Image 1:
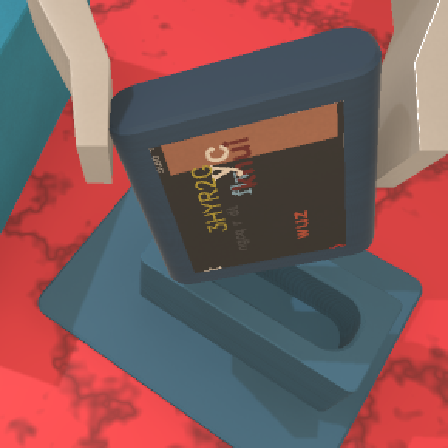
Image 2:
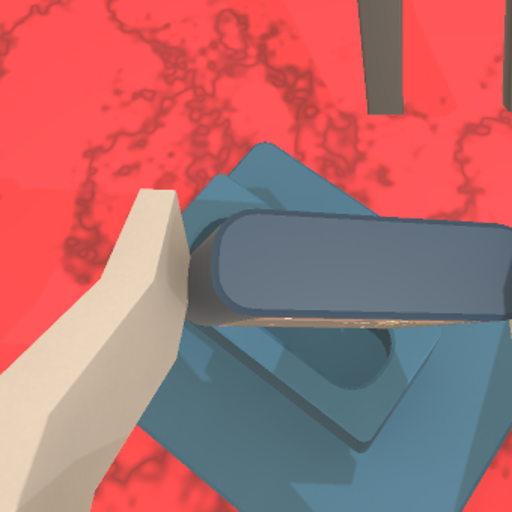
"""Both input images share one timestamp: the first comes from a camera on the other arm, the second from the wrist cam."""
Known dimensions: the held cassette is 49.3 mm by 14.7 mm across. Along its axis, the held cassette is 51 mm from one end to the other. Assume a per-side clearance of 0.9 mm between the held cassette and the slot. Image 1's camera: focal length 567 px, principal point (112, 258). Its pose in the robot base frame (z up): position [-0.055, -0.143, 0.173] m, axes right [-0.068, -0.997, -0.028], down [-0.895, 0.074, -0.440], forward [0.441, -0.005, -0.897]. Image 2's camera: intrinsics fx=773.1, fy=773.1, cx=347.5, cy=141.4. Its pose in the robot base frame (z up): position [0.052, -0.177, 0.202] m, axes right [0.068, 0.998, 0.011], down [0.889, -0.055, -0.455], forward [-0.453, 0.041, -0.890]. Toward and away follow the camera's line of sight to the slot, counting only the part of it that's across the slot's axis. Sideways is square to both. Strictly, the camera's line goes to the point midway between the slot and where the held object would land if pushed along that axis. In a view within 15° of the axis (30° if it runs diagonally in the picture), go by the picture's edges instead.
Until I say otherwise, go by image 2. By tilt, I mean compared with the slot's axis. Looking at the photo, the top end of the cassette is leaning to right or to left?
right
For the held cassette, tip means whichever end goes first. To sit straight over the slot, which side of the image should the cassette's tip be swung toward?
Right
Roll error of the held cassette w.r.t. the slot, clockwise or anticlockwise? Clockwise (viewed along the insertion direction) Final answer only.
anticlockwise
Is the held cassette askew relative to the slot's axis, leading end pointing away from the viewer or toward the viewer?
away
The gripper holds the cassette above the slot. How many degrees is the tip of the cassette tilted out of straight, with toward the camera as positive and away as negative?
-15°
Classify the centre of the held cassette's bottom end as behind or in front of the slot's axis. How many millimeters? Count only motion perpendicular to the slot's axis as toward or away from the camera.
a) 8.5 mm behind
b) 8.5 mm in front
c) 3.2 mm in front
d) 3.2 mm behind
c
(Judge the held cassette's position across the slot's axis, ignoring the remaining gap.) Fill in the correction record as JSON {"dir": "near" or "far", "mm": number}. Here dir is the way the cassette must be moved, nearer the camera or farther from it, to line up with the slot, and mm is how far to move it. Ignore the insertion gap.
{"dir": "far", "mm": 3.2}
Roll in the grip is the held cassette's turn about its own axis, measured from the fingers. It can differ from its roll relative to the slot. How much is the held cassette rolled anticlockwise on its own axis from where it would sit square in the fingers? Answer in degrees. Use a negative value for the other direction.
2
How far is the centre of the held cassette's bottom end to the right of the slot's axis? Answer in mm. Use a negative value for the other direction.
2.7
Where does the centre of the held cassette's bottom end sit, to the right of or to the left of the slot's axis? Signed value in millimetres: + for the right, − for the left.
2.7
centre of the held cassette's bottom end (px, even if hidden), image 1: (265, 248)
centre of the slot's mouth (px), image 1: (268, 279)
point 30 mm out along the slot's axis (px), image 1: (298, 224)
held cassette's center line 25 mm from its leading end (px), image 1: (252, 178)
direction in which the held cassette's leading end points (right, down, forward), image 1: [0.32, 0.59, 0.74]
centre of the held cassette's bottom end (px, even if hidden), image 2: (298, 290)
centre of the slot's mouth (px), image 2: (287, 296)
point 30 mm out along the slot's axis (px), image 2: (277, 252)
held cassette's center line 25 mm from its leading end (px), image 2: (333, 280)
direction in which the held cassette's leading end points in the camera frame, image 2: [-0.30, 0.25, 0.92]
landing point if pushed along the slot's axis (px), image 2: (301, 308)
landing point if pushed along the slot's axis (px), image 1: (254, 271)
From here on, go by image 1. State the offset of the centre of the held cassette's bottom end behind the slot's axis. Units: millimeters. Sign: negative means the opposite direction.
0.6
